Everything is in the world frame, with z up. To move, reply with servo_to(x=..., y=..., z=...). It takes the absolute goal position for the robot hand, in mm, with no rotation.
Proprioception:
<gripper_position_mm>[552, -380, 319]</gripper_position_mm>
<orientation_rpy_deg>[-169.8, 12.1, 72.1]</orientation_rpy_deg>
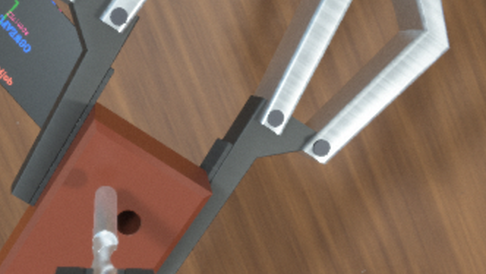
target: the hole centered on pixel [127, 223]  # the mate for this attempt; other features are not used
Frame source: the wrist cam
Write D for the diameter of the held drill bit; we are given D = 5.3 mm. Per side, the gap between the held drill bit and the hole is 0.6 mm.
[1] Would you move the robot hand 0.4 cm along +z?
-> servo_to(x=552, y=-380, z=323)
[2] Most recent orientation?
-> [-169.8, 12.1, 72.1]
